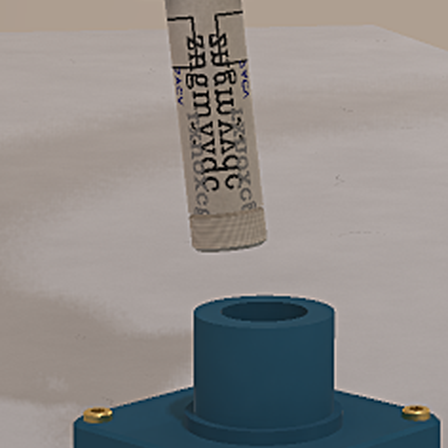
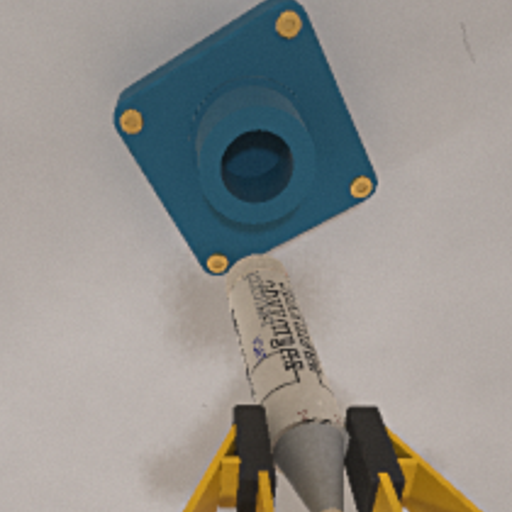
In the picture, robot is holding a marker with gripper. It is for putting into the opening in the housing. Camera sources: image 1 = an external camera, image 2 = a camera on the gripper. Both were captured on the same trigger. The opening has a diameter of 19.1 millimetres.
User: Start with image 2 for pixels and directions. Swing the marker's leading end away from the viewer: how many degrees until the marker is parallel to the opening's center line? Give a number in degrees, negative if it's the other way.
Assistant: 7
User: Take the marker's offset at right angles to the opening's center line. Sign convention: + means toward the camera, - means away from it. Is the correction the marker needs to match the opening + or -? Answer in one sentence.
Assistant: The correction is +.
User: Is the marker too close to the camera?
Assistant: No.
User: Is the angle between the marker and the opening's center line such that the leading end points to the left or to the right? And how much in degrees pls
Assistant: 3° left
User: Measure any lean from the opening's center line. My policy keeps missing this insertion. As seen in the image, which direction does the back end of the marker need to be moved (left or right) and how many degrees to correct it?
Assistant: Left, 3 degrees
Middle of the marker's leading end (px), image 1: (230, 246)
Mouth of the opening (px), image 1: (264, 311)
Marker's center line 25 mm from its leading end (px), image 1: (218, 138)
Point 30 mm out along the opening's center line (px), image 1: (264, 175)
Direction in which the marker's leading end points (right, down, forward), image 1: [0.09, 0.99, 0.12]
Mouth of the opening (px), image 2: (257, 167)
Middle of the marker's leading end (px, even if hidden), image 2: (255, 280)
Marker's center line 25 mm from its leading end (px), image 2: (272, 334)
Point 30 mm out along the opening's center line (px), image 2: (268, 210)
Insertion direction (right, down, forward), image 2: [-0.02, -0.58, 0.82]
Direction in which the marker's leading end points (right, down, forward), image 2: [-0.10, -0.65, 0.75]
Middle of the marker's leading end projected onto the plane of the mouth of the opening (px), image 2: (253, 266)
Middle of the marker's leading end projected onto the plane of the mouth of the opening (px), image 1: (230, 284)
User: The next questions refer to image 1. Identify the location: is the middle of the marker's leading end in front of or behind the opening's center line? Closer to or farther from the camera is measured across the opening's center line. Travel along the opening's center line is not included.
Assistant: Behind
